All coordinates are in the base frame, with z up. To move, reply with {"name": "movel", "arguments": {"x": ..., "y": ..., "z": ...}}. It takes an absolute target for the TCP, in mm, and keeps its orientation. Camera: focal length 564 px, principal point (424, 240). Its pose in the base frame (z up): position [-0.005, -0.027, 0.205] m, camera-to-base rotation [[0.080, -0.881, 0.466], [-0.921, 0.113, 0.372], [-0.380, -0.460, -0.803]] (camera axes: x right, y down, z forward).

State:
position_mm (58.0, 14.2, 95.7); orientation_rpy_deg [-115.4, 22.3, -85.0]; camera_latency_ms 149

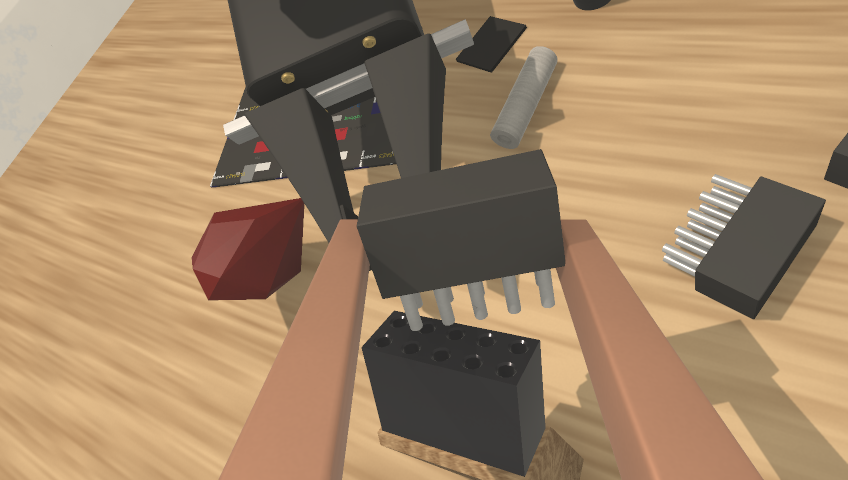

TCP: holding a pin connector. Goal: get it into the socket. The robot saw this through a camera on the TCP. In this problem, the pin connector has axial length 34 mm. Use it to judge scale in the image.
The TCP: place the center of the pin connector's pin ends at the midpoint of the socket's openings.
{"name": "movel", "arguments": {"x": 47.2, "y": 20.6, "z": 99.0}}

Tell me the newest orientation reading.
[-115.4, 22.3, -85.0]
